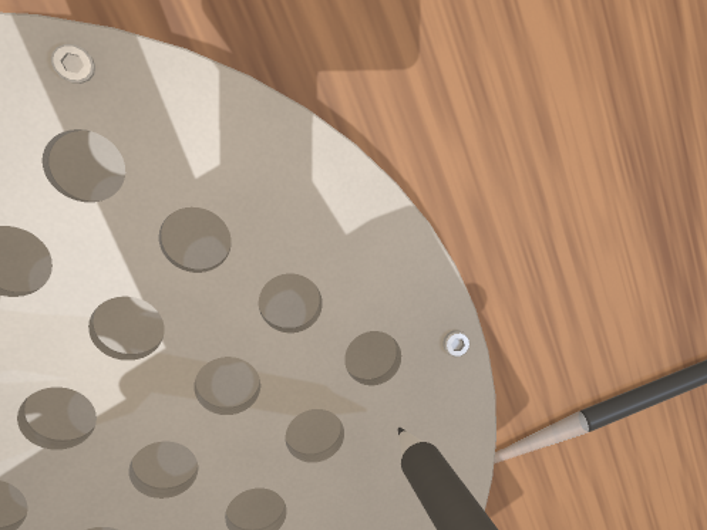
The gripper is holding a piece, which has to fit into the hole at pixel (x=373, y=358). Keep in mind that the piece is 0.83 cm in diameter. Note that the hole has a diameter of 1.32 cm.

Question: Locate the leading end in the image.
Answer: [399, 428]
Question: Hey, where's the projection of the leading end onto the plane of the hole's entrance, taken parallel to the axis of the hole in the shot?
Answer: [390, 414]
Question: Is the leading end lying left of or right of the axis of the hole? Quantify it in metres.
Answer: Right, 0.0031 m
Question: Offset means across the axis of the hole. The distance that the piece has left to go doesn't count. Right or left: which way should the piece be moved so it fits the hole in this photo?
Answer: left
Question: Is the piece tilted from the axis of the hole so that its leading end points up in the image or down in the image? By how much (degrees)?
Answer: 0°
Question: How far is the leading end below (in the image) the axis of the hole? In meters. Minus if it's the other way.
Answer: 0.0144
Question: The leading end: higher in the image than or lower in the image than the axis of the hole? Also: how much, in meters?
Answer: Lower, 0.0144 m
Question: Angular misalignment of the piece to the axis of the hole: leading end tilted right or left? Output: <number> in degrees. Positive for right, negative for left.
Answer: 0
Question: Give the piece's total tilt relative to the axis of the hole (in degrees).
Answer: 0°
